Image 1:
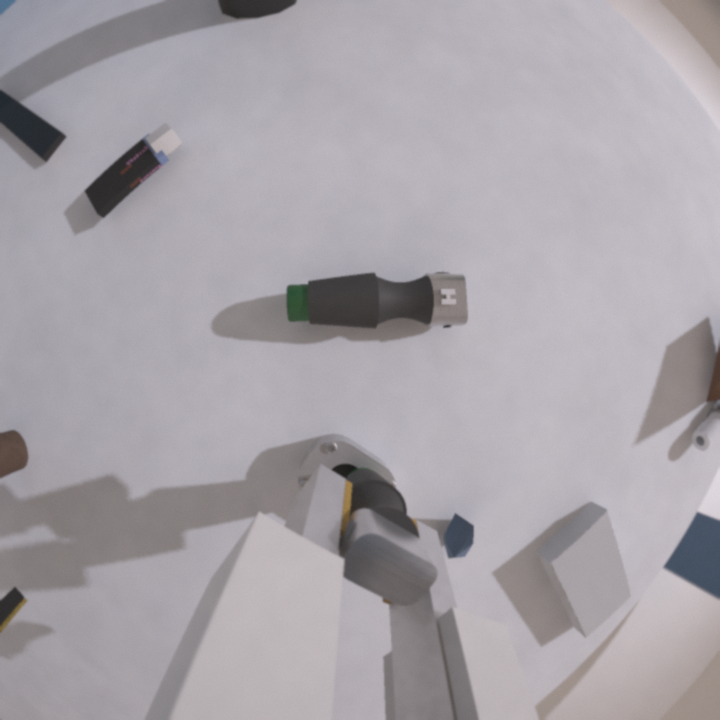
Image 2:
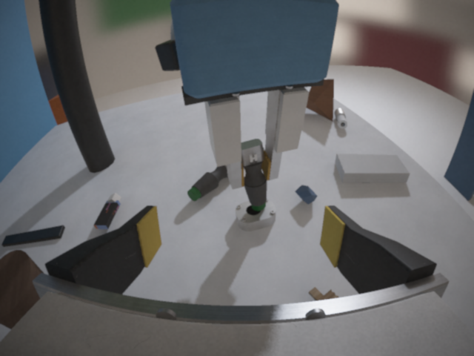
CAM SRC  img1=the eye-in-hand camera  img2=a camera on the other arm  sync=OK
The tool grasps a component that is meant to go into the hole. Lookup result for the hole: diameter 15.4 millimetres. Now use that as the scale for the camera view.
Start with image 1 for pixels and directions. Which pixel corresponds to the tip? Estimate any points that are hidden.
(362, 484)
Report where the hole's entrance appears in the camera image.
(345, 480)
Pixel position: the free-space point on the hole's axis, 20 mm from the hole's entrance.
(349, 498)
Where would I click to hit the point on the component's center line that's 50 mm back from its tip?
(376, 532)
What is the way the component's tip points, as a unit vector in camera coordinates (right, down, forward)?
[-0.09, 0.05, 0.99]
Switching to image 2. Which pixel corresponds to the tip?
(258, 205)
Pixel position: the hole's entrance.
(253, 209)
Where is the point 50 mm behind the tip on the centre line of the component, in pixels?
(252, 166)
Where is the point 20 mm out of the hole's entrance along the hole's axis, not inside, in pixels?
(252, 195)
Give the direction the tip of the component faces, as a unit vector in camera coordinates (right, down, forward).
[0.16, 0.80, 0.58]
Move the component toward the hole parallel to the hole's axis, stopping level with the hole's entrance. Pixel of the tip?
(258, 206)
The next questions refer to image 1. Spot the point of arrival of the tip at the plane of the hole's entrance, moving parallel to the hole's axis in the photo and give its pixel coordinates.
(362, 483)
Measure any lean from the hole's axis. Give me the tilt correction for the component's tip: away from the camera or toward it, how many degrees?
Toward the camera, 4°
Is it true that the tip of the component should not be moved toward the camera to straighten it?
No
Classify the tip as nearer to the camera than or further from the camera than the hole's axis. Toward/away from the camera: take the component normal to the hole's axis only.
further
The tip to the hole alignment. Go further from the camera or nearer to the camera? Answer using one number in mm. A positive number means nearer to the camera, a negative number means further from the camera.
3.4
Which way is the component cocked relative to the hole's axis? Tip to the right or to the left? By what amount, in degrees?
right, 1°
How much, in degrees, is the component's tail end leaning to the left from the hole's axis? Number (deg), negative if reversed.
1
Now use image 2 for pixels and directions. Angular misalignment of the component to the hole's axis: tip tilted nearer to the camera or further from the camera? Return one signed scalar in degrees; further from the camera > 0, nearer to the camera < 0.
-1
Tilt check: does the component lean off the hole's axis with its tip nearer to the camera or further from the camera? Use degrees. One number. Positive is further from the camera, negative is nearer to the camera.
-1
